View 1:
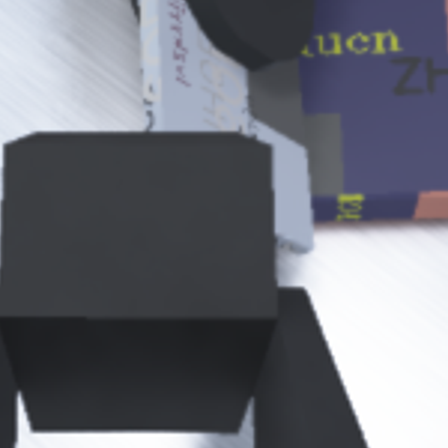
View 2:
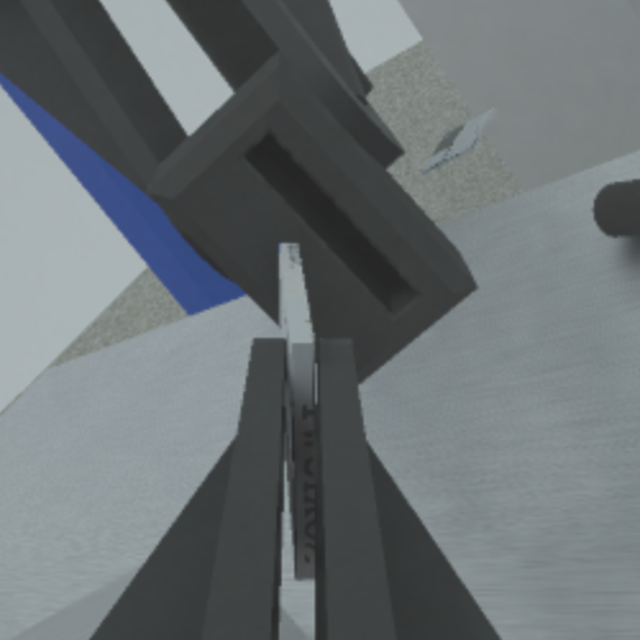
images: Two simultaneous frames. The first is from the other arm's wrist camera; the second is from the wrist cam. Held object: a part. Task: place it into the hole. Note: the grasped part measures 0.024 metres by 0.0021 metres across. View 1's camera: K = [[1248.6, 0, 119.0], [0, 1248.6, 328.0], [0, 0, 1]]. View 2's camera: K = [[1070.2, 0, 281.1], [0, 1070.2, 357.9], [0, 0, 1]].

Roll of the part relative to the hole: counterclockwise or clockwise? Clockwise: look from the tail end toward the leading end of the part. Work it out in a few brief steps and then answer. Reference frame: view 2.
Across its leading end, its midline runs from [281, 342] to [299, 341]
Matched to the hole, that would run from [283, 347] to [296, 336]
So it's rolled about 41° clockwise
Answer: clockwise
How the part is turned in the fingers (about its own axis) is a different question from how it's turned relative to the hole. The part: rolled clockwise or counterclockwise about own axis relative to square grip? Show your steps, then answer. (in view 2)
Across its leading end, its midline runs from [281, 342] to [299, 341]
Square in the fingers, that would run from [281, 341] to [299, 341]
So it's rolled about 2° counterclockwise
Answer: counterclockwise
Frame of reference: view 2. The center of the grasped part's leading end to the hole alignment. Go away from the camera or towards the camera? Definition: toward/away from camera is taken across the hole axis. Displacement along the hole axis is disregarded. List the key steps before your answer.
View 2: leading end at [290, 341], hole at [333, 228]
View 1: leading end at [236, 221], hole at [104, 208]
Let g be the gap along the axis, d the offset away from view 2's camera, and s the offset to the right in view 2
s ≈ -6.1 mm
In view 2 it looks 12.1 mm out along the axis: 0.28 g + 0.96 d + 0.08 s = 12.1
In view 1 it looks -1.0 mm out along the axis: 0.91 g - 0.32 d - 0.26 s = -1.0
Solving: g = 1.6 mm, d = 12.6 mm
Answer: towards
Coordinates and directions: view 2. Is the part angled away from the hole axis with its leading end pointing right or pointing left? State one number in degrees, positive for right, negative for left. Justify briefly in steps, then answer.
Leading end at [290, 341]
30 mm back along its center line: [303, 456]
If it were straight, that would be at [293, 465]
The difference has a component of 11.0 px right
At about 10.95 px/mm, that's 11.0 / 10.95 = 1.0 mm
Its tail end leans asin(1.0 / 30) = 2° that way, so its leading end points left
Answer: -2
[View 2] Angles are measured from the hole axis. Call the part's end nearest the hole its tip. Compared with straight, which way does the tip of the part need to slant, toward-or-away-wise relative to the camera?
Toward the camera
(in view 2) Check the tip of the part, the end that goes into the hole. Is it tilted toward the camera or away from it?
Away from it
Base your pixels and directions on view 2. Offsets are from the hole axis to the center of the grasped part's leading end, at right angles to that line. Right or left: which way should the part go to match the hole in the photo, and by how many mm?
Right, 6.1 mm
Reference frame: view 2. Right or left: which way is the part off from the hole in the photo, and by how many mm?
Left, 6.1 mm
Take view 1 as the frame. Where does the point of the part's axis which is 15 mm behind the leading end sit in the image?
[227, 83]
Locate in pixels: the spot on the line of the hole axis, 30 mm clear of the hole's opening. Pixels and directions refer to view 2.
[349, 323]
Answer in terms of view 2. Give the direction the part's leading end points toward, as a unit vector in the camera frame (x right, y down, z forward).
[-0.03, -0.36, 0.93]
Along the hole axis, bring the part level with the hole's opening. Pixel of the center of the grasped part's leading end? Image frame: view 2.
[290, 336]
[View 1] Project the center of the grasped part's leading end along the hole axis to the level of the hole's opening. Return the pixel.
[237, 236]
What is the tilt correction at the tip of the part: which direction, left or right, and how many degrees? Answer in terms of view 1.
Left, 2°
